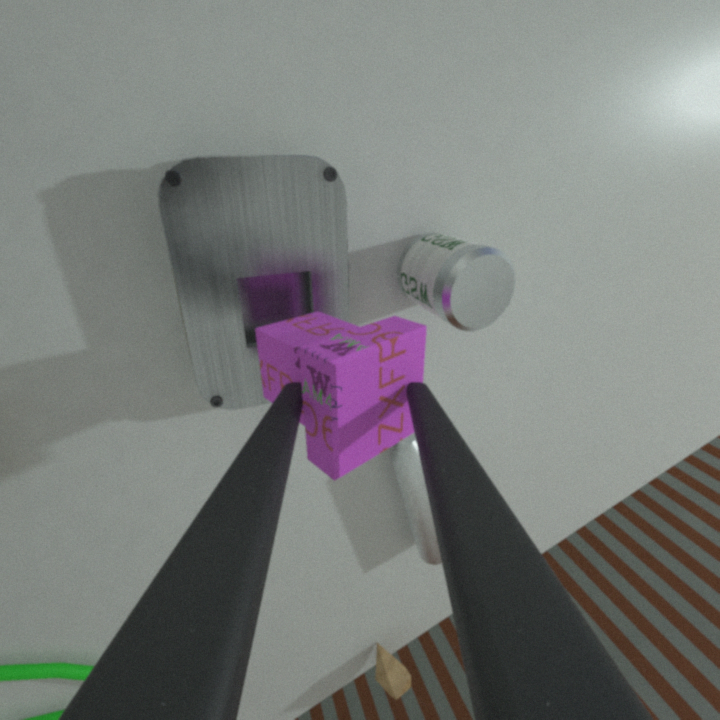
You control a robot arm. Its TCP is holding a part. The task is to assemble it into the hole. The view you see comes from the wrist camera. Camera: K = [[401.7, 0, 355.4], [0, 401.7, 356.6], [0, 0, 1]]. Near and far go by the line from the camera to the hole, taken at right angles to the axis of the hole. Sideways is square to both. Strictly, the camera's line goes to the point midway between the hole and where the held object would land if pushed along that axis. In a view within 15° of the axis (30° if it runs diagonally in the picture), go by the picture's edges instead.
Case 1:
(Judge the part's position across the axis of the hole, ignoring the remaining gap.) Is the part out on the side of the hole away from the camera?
Yes
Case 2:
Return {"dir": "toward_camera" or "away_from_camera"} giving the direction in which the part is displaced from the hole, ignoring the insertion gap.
{"dir": "away_from_camera"}
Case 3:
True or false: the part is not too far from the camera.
False
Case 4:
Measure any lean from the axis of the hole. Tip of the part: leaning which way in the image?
Left
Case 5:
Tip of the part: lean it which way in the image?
Right
